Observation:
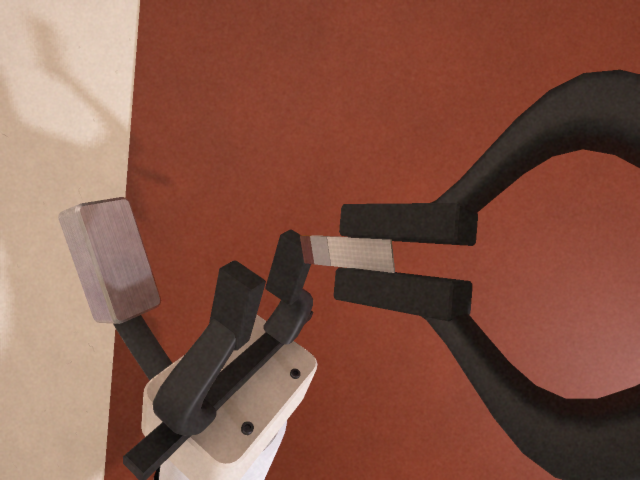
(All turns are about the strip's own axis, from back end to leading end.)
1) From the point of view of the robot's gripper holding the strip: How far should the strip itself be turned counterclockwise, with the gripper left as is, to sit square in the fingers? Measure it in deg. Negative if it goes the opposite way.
-19.9

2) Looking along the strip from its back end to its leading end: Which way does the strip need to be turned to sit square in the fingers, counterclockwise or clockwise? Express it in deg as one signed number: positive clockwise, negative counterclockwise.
+19.9

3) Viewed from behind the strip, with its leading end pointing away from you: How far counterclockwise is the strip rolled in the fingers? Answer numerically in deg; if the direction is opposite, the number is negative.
+19.9

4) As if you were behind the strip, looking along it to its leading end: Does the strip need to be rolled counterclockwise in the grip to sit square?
no
